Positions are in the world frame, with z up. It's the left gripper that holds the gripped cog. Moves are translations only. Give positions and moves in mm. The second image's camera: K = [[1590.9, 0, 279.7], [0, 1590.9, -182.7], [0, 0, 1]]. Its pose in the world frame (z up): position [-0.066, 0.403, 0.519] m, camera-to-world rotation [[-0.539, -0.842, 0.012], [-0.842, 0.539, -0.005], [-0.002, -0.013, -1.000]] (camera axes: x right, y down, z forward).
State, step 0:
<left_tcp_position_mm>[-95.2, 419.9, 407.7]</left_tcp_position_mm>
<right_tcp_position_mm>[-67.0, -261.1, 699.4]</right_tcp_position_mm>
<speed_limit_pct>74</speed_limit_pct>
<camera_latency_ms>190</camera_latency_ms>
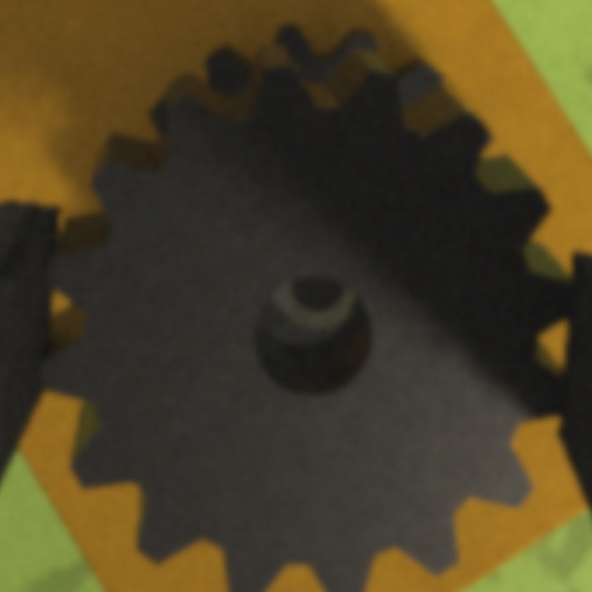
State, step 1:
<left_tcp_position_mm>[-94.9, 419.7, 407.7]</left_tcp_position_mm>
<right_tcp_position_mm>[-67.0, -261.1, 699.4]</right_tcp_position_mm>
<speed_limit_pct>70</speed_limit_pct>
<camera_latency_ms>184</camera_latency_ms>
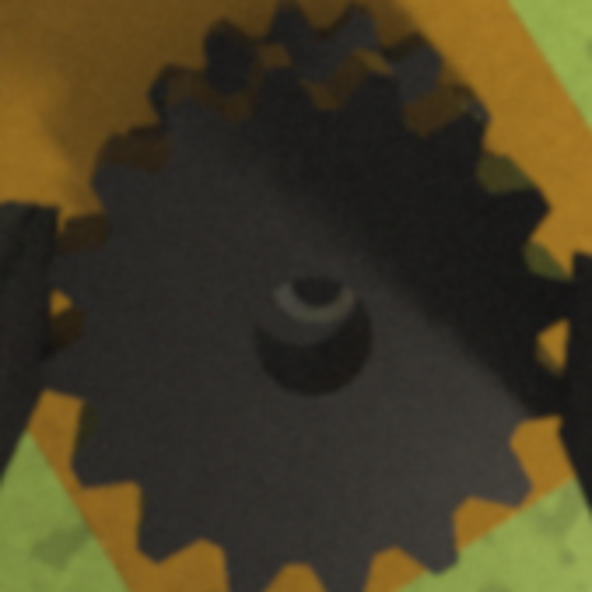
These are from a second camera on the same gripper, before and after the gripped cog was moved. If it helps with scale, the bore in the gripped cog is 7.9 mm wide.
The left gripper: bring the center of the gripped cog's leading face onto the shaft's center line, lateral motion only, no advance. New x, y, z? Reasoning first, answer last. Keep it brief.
Now at [-94.9, 419.7, 407.7]
Move by [-0.8, -1.0, 0.0]
x: -94.9 - 0.8 = -95.7
y: 419.7 - 1.0 = 418.7
z: 407.7 + 0.0 = 407.7
=> [-95.7, 418.7, 407.7]
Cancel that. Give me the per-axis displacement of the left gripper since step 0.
[0.3, -0.2, 0.0]
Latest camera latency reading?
184 ms
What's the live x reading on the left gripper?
-94.9
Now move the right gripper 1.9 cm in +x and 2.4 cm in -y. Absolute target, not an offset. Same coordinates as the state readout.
[-48.0, -285.1, 699.4]
